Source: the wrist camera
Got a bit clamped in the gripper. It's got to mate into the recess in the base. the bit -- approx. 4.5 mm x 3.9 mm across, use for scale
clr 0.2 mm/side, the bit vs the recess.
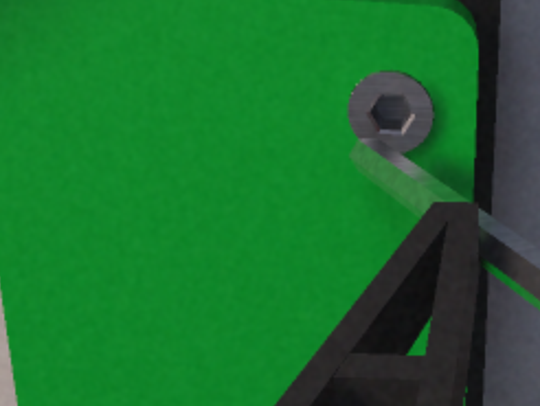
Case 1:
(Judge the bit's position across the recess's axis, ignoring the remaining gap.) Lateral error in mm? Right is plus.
-1.5 mm
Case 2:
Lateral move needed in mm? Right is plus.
1.5 mm
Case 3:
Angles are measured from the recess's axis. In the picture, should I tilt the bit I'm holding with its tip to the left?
No
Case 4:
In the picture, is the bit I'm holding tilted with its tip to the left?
Yes
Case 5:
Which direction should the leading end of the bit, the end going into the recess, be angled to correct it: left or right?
right
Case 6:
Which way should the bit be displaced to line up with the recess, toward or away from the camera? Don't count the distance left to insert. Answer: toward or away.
toward
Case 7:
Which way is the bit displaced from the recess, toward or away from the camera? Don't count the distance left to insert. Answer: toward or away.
away
